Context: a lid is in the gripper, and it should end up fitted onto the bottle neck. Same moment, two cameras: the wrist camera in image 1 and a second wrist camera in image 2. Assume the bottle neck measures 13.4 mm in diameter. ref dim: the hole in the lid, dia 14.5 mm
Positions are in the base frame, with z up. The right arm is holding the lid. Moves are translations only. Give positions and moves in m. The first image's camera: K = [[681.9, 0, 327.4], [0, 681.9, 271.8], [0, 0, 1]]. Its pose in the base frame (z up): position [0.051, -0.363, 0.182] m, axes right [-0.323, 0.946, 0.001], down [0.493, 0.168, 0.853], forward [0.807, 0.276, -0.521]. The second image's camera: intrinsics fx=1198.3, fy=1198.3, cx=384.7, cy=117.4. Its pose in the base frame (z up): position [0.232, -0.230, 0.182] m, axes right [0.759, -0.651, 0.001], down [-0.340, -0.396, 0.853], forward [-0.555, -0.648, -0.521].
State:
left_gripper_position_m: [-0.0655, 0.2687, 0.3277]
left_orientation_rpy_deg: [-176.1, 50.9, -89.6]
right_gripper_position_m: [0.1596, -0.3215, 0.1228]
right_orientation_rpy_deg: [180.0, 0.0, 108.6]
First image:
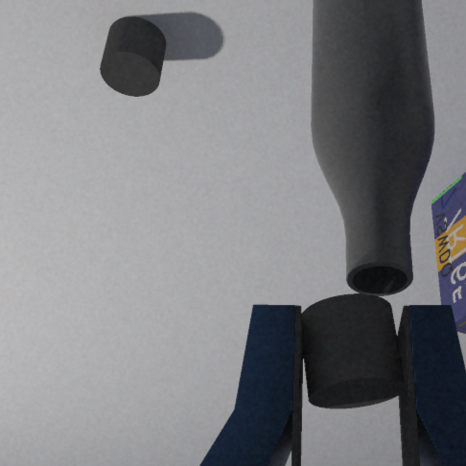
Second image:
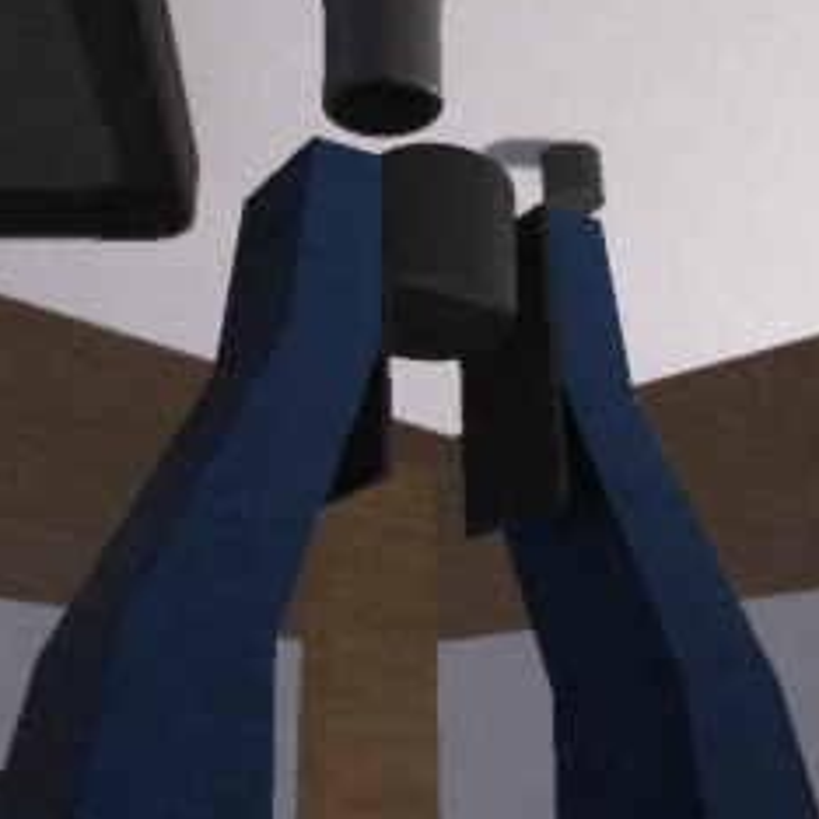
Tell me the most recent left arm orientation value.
[-176.1, 50.9, -89.6]
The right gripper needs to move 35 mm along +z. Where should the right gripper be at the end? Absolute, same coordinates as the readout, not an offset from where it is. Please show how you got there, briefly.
Now at [0.1596, -0.3215, 0.1228]
Move by [0.0000, 0.0000, 0.0350]
x: 0.1596 + 0.0000 = 0.1596
y: -0.3215 + 0.0000 = -0.3215
z: 0.1228 + 0.0350 = 0.1578
=> [0.1596, -0.3215, 0.1578]
